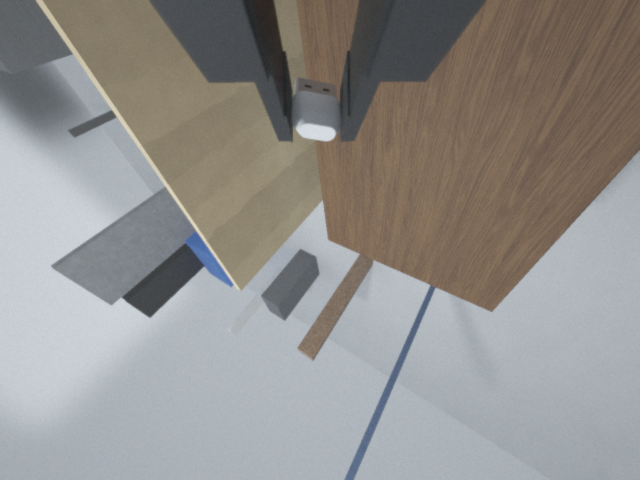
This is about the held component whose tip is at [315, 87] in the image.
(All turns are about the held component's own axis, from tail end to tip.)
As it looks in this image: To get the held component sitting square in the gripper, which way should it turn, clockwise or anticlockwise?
Anticlockwise
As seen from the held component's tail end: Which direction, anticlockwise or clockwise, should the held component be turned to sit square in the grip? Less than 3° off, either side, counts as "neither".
Anticlockwise
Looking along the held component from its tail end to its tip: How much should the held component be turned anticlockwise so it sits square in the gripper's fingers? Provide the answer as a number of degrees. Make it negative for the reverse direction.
13
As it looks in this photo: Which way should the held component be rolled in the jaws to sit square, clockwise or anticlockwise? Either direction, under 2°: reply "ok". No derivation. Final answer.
Anticlockwise
